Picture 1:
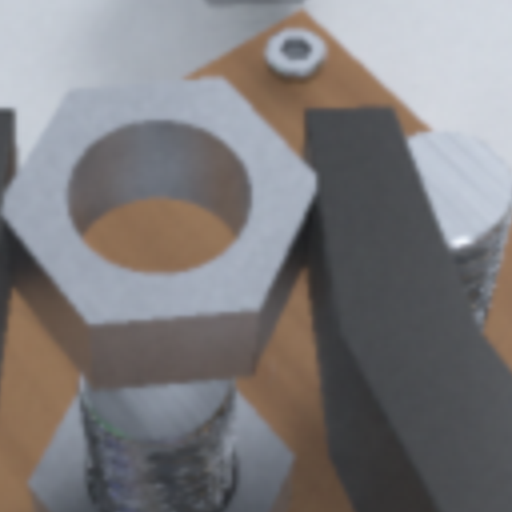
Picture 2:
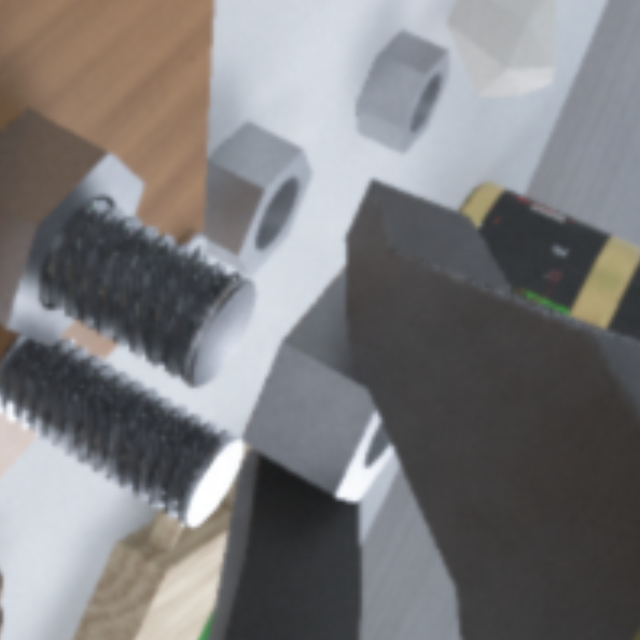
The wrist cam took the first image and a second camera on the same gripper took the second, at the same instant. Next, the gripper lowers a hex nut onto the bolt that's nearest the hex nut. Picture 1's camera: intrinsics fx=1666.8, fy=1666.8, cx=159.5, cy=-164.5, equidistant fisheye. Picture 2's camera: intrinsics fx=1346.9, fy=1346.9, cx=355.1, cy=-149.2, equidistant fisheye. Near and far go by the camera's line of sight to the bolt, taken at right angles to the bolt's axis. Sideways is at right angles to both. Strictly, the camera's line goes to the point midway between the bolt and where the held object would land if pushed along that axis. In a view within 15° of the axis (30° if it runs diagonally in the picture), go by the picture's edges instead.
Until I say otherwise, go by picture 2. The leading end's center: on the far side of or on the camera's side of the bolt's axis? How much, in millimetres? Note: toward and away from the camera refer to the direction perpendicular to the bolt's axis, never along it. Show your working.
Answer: Picture 2: leading end at (306, 358), bolt at (225, 335)
Picture 1: leading end at (159, 270), bolt at (156, 374)
Let g be the gap along the axis, d the offset away from picture 2's camera, and s the offset downward in picture 2
s ≈ -1.6 mm
In picture 2 it looks 7.7 mm out along the axis: 0.96 g + 0.28 d = 7.7
In picture 1 it looks 7.7 mm out along the axis: 0.48 g + 0.79 d - 0.38 s = 7.7
Solving: g = 6.6 mm, d = 5.0 mm
Final answer: 5.0 mm to the far side

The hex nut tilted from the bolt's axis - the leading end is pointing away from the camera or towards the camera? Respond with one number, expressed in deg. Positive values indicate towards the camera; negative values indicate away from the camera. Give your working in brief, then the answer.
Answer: If it were straight, the hex nut would be seen about 77° from end-on
It's seen about 76° from end-on
Its tail end leans 77 - 76 = 1° towards the camera, so its leading end points away from the camera
Final answer: -1

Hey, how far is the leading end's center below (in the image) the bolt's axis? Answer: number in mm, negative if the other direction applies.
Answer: -1.6
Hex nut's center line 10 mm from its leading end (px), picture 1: (159, 196)
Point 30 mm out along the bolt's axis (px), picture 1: (143, 134)
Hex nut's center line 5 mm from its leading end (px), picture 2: (351, 384)
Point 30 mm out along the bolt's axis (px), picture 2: (520, 484)
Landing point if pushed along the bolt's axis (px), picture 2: (246, 327)
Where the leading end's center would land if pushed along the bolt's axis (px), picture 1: (161, 316)

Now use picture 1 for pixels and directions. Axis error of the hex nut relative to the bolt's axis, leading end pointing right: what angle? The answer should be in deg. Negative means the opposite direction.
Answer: -1

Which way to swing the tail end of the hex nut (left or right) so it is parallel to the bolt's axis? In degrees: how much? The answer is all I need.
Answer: 1 deg left
